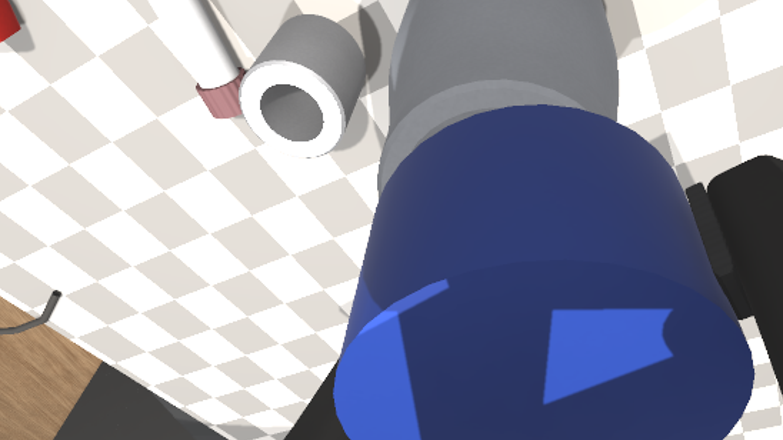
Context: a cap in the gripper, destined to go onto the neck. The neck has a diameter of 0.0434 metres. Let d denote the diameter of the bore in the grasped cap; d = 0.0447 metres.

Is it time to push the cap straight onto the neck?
Not yet. Shift the cap 4.8 mm left and 2.8 mm farther from the camera. Then push it straight on.

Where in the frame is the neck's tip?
(500, 204)

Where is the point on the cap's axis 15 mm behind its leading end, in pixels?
(535, 326)

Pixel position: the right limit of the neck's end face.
(619, 204)

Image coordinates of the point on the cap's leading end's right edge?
(684, 251)

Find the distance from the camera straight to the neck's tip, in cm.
10.0 cm

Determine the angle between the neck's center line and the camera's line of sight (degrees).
36

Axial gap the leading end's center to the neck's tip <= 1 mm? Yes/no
No

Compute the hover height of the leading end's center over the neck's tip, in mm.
16.5

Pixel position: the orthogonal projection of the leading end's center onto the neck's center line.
(499, 267)

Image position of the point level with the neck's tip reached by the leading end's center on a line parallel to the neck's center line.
(528, 190)

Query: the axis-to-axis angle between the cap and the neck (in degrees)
2
